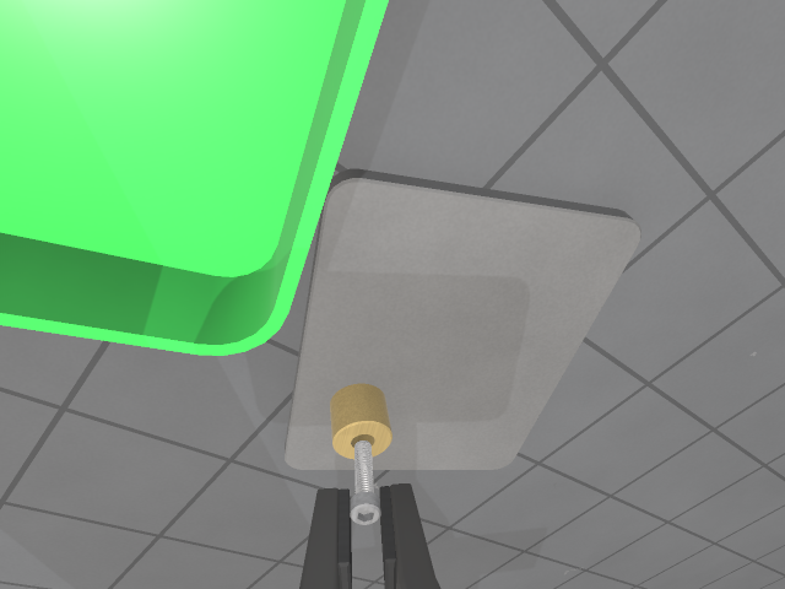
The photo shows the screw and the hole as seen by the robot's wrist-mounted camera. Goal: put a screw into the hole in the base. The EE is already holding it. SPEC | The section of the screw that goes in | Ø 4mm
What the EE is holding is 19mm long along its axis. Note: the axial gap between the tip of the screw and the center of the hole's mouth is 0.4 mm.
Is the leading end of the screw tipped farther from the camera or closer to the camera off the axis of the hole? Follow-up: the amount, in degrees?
farther, 8°
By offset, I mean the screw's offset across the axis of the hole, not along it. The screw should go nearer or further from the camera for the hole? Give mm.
Nearer, 0.9 mm.
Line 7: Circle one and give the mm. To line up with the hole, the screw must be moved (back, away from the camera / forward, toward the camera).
Forward, toward the camera, 0.9 mm
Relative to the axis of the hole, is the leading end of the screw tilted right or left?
right
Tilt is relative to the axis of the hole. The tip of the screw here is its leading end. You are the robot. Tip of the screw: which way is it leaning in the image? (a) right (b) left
a
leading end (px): [362, 446]
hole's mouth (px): [362, 442]
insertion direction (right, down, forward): [-0.15, -0.59, 0.79]
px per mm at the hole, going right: 4.3
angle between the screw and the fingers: 0°
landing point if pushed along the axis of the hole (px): [362, 444]
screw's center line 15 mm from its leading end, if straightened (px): [370, 506]
